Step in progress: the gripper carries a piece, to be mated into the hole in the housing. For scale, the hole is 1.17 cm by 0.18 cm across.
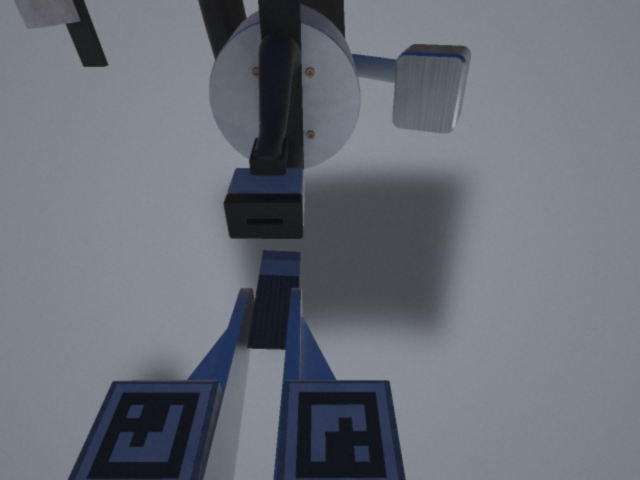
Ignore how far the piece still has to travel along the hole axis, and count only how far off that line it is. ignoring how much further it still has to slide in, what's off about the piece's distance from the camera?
it's too close

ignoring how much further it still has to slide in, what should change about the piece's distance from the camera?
make it farther

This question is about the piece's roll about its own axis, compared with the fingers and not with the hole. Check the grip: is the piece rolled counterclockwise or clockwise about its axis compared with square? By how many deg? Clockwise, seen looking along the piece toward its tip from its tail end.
4.0° clockwise

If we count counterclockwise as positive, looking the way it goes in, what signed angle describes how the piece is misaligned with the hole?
-4.0°

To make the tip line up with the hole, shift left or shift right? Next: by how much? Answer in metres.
0.0066 m left

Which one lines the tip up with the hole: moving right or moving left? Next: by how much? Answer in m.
0.0066 m left

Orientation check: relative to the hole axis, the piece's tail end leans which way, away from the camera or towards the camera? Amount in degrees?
1.1° towards

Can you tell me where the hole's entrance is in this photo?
(264, 221)

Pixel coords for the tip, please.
(281, 252)

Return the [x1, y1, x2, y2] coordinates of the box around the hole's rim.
[246, 219, 282, 223]

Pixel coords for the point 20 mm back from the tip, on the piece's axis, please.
(276, 304)

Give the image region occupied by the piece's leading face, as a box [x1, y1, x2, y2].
[262, 250, 300, 253]

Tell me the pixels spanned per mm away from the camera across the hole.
2.4

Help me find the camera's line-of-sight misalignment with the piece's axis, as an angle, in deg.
39.8

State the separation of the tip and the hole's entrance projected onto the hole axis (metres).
0.0193

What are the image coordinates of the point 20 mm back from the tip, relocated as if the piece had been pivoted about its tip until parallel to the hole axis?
(275, 305)
